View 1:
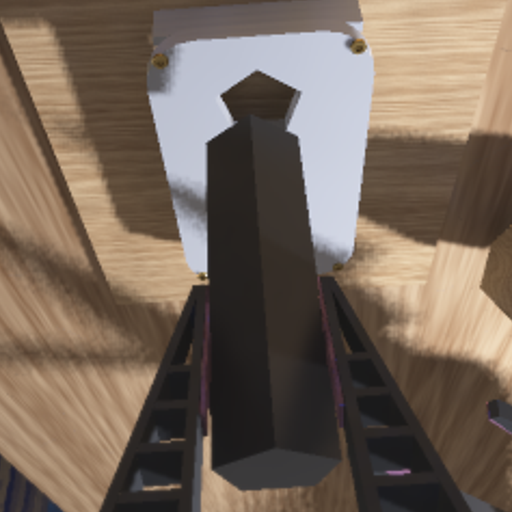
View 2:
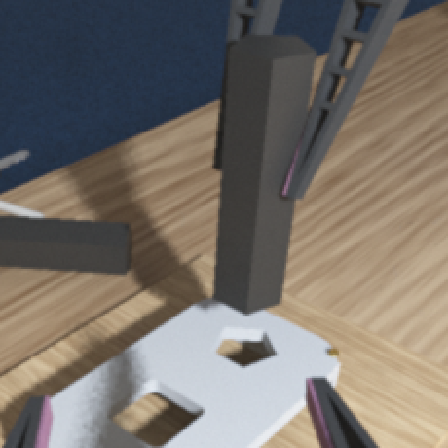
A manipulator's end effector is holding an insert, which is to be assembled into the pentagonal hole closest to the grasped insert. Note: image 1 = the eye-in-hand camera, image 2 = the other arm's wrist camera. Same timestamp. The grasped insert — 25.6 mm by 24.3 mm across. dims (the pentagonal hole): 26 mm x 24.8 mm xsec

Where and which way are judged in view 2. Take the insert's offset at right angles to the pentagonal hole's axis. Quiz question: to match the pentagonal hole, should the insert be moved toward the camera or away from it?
Toward it
